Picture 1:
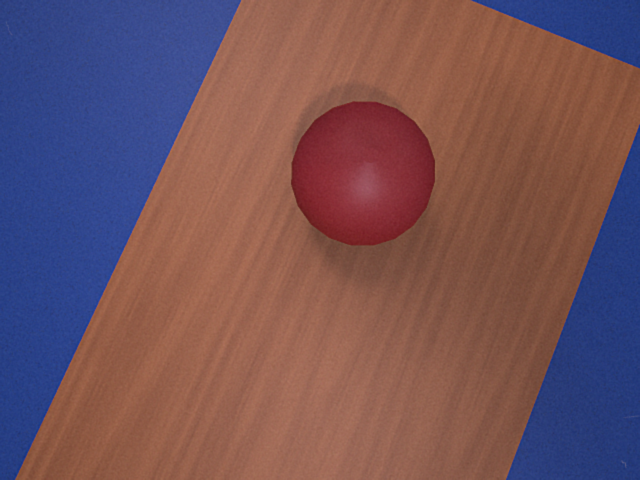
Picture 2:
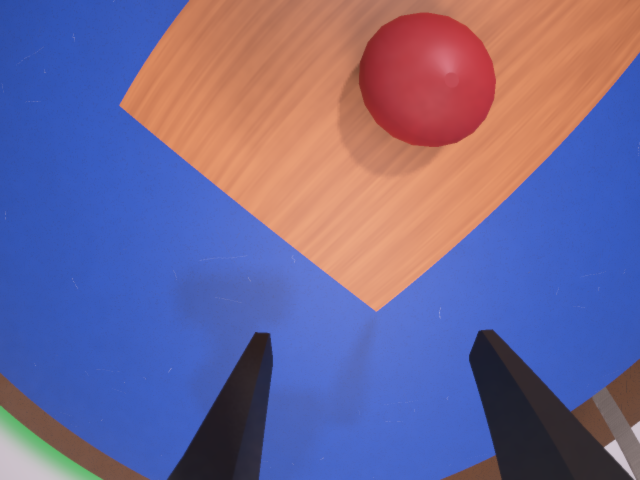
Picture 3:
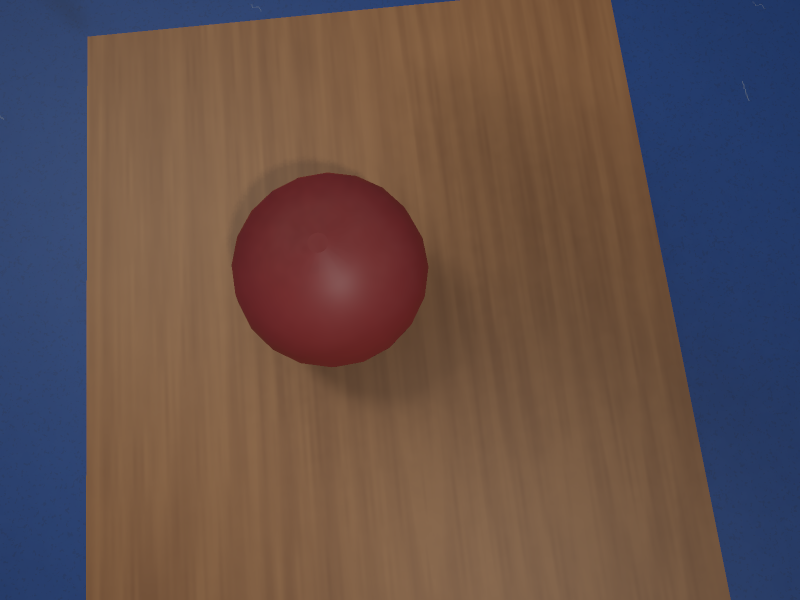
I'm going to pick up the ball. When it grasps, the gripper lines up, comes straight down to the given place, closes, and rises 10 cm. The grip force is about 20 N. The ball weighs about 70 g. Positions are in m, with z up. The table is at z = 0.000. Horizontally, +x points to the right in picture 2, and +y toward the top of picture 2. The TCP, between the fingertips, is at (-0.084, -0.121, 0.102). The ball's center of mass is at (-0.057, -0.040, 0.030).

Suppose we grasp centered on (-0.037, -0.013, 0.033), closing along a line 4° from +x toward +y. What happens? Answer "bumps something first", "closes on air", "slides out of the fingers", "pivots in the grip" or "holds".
bumps something first
